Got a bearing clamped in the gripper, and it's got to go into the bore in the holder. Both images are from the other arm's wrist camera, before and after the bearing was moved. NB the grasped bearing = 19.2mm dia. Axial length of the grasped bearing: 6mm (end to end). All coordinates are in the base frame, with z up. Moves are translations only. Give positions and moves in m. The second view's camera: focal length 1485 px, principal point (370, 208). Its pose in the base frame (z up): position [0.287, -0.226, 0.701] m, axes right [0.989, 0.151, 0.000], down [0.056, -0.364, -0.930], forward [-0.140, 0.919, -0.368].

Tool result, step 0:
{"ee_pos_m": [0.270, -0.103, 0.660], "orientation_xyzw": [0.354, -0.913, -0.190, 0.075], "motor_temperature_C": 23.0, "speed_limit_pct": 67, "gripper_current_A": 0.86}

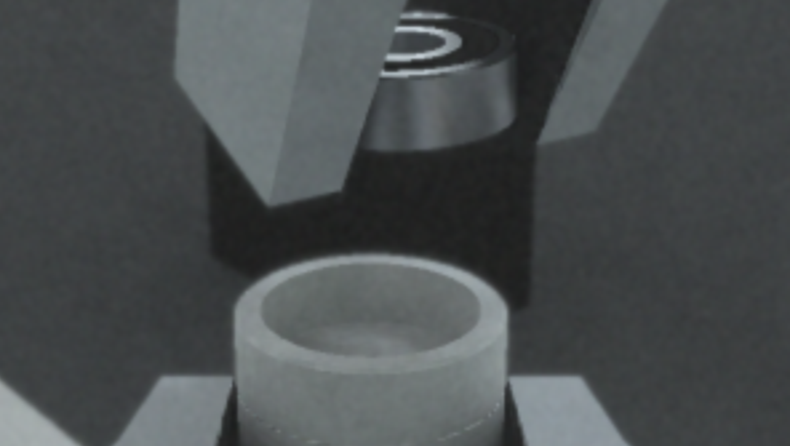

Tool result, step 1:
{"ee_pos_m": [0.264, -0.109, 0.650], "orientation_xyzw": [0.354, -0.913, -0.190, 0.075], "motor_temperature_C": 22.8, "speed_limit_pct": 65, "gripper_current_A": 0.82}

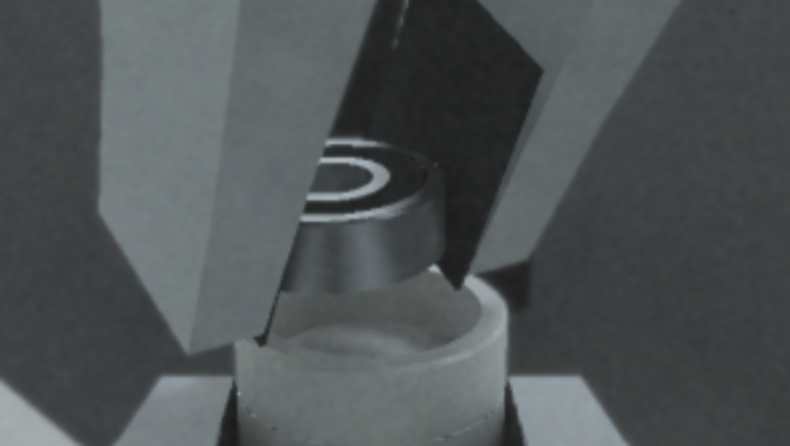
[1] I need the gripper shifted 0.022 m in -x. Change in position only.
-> [-0.022, 0.000, 0.000]

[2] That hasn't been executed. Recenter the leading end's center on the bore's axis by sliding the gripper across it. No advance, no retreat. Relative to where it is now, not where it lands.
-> [0.003, 0.004, 0.000]
